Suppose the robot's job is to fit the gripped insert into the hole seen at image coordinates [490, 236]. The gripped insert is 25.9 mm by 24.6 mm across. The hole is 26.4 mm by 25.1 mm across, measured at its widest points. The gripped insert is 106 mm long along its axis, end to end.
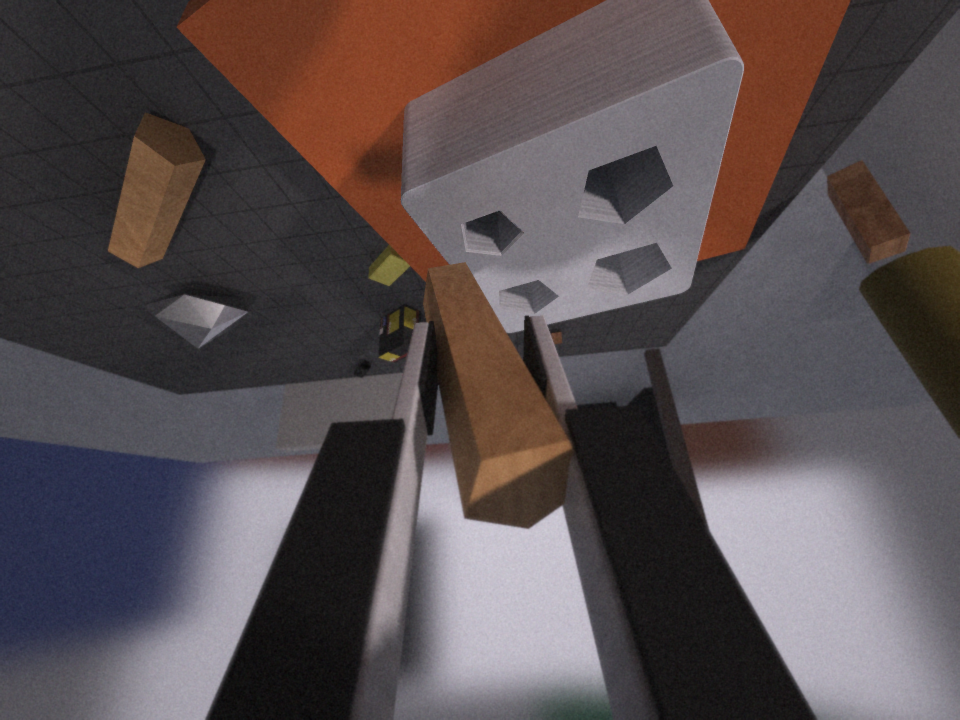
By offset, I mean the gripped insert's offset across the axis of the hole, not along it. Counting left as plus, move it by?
-19.0 mm

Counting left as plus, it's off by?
19.0 mm

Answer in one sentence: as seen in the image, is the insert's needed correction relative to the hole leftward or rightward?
Its needed correction is rightward.

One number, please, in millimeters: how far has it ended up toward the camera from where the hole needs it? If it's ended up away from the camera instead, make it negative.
-5.8 mm

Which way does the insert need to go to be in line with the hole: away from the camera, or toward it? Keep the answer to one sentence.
It needs to go toward the camera.

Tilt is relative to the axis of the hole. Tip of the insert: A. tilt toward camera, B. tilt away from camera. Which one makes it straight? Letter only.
A

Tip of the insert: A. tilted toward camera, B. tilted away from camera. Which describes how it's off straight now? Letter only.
B

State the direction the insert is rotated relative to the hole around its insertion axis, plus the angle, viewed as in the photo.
clockwise, 22°

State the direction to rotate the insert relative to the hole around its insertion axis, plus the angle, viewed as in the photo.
counterclockwise, 22°

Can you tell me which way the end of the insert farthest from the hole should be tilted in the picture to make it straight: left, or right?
Left

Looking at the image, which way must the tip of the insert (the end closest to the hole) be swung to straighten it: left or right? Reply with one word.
right
